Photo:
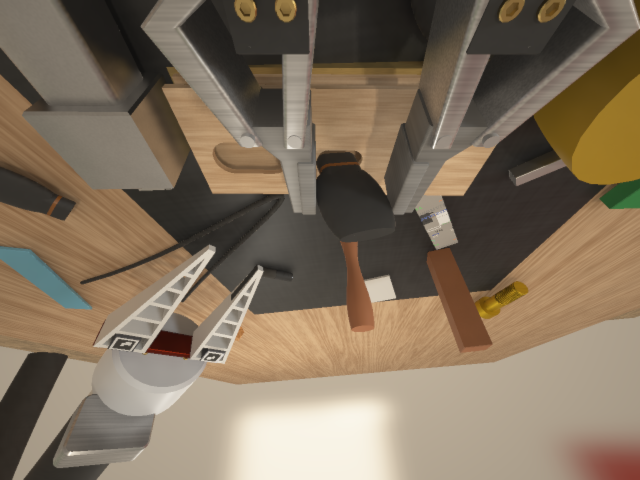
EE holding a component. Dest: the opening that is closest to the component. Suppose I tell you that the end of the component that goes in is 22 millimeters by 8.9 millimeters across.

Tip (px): (335, 159)
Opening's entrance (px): (339, 159)
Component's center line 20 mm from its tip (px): (347, 186)
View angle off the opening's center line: 36 degrees
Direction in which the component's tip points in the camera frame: [-0.27, -0.84, 0.48]
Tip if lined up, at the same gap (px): (340, 166)
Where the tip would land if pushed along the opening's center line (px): (334, 152)

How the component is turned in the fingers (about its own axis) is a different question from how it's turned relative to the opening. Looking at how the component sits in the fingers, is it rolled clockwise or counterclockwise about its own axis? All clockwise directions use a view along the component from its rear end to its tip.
Clockwise

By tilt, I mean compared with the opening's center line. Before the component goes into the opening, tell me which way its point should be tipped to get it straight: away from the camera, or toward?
Away

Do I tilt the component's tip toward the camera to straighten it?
No.

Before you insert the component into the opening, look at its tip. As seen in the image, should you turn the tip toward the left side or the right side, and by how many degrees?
The right side, 16 degrees

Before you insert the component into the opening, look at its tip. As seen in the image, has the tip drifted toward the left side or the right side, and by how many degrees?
The left side, 16 degrees

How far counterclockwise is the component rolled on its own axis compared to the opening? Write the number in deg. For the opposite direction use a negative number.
-8

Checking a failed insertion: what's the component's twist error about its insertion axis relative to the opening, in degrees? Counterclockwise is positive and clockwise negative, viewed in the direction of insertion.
-8°

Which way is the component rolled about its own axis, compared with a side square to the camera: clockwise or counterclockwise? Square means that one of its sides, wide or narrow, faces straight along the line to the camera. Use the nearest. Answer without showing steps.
Clockwise

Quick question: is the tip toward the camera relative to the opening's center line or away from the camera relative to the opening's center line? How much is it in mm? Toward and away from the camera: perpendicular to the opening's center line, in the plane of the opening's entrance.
5 mm toward

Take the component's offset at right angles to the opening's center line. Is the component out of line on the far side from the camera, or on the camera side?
On the camera side, 5 mm.
